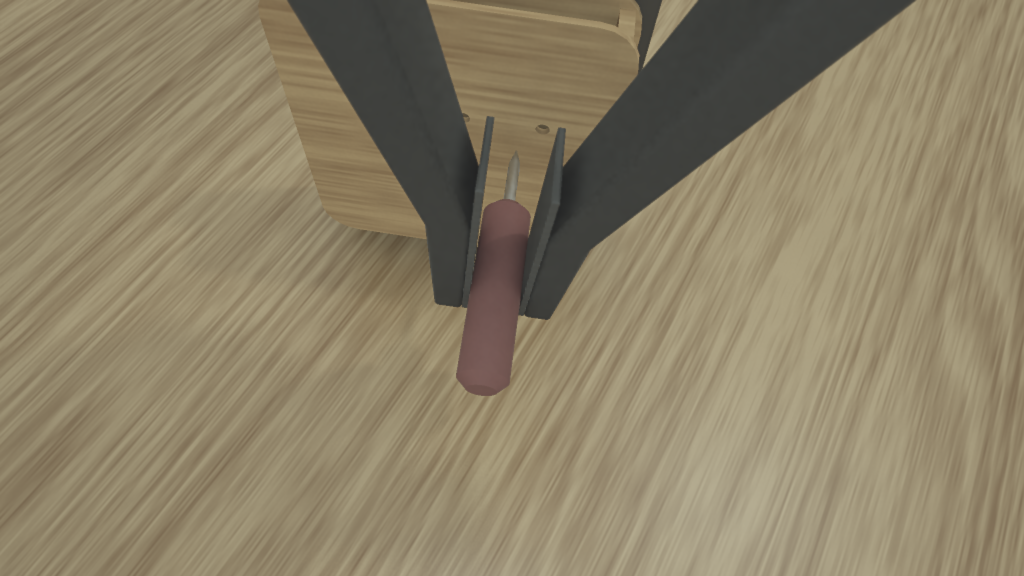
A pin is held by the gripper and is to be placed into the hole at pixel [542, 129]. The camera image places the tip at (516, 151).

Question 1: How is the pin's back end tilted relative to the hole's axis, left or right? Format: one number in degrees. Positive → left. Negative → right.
-2
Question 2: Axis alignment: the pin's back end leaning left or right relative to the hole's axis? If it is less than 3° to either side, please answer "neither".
neither
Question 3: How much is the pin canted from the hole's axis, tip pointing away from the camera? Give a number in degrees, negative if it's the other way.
-1
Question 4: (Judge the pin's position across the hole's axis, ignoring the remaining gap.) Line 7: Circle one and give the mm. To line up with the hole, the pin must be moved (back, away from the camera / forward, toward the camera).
Forward, toward the camera, 5.4 mm
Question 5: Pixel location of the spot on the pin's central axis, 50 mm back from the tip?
(484, 366)
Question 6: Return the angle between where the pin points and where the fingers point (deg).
89°
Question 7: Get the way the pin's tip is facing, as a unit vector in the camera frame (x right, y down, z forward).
[0.12, -0.88, 0.47]
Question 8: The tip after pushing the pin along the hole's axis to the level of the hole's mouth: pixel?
(518, 142)
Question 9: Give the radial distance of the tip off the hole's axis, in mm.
7.2 mm
